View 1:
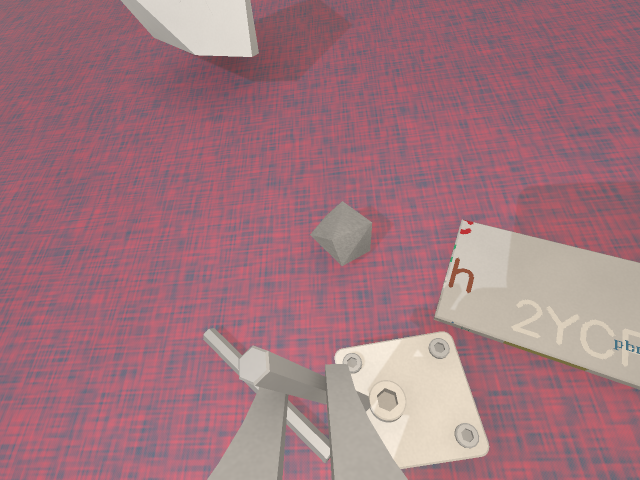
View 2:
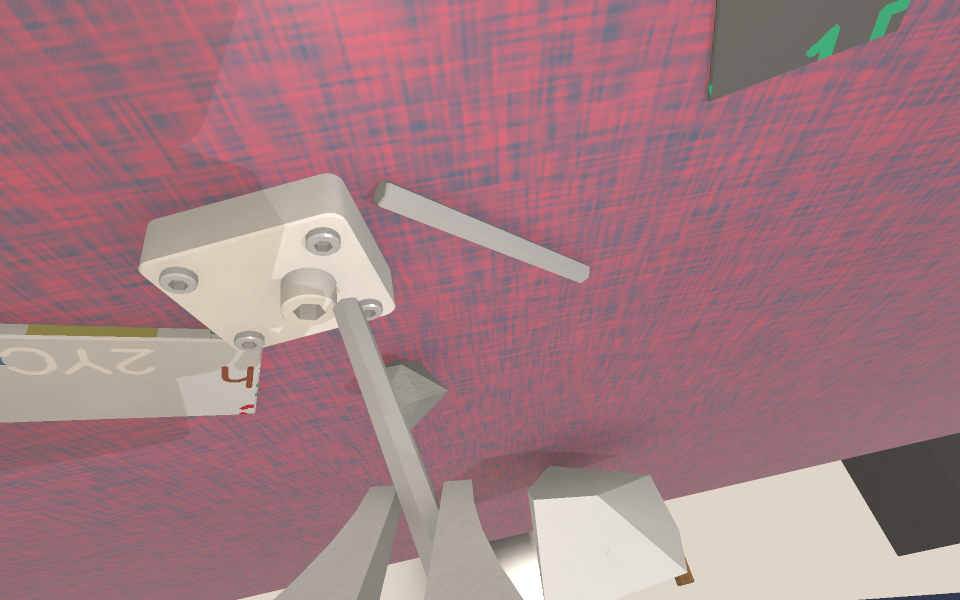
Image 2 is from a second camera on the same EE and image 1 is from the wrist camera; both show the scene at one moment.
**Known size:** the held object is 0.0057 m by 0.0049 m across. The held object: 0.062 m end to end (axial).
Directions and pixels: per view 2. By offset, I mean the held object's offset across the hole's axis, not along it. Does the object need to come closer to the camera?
No.

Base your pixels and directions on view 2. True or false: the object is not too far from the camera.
True

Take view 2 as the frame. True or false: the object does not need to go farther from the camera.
False

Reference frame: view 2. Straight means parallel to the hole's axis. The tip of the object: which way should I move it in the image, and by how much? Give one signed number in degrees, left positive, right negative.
-12°

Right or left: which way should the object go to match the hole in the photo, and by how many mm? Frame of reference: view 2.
Left, 7.0 mm

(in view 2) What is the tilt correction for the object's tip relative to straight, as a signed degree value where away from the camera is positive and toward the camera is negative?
-4°

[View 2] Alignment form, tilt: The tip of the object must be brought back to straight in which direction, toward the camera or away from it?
The tip must be brought back 4° toward the camera.
